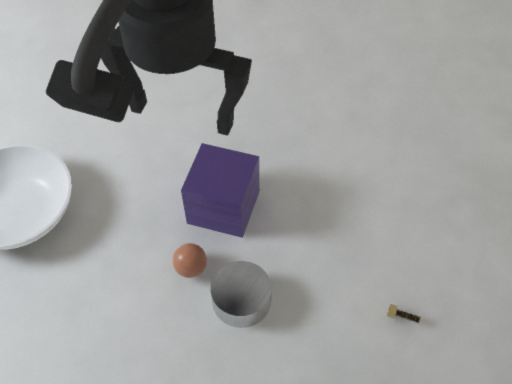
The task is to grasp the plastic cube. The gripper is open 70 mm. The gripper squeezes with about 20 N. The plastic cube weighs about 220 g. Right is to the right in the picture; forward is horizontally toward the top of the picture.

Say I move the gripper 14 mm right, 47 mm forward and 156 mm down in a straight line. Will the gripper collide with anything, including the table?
Yes.
